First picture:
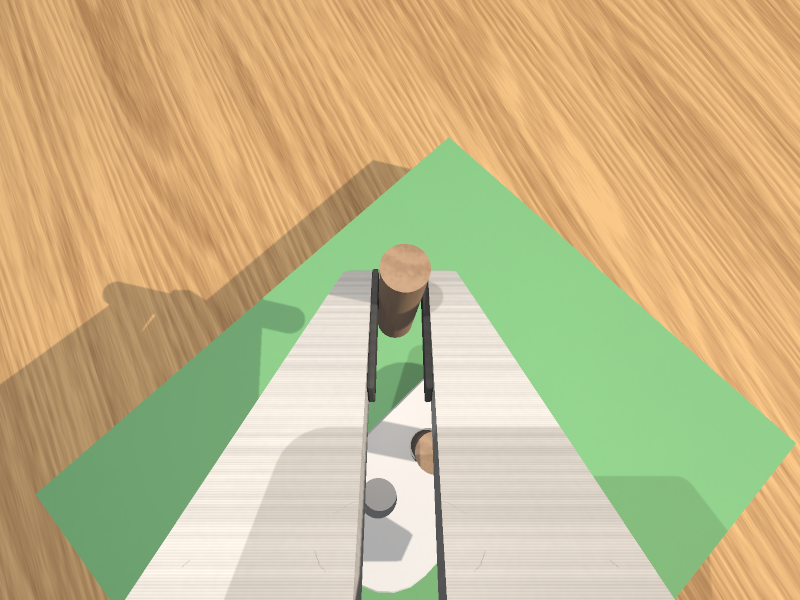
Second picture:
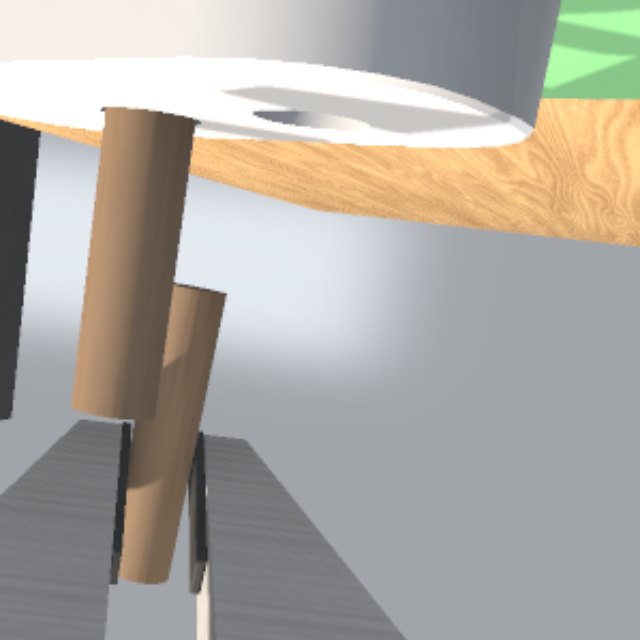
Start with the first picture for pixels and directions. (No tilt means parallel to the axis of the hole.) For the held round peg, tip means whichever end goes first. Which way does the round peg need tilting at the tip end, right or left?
Right
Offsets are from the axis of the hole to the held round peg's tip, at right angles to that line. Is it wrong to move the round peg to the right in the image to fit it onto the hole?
Yes
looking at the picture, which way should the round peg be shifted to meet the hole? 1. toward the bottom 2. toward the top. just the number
1
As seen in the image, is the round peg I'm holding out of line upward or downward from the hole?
upward
